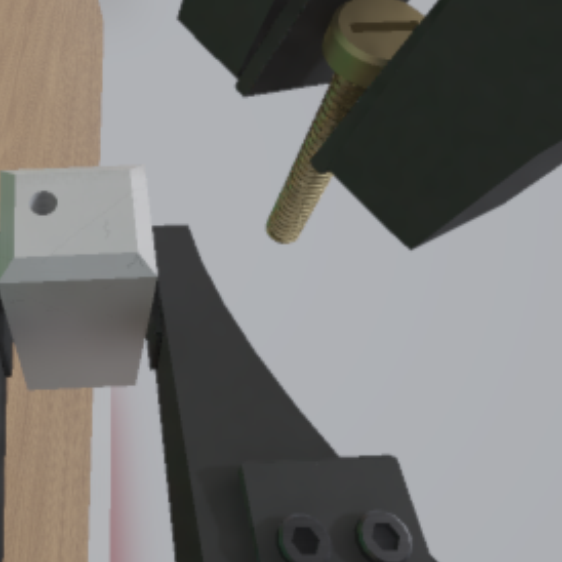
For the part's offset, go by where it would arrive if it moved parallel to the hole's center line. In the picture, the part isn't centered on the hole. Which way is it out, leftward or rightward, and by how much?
Rightward, 25.1 mm
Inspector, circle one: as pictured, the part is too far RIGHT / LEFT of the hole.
Right
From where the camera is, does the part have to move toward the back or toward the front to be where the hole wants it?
back
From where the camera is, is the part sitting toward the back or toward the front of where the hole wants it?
front
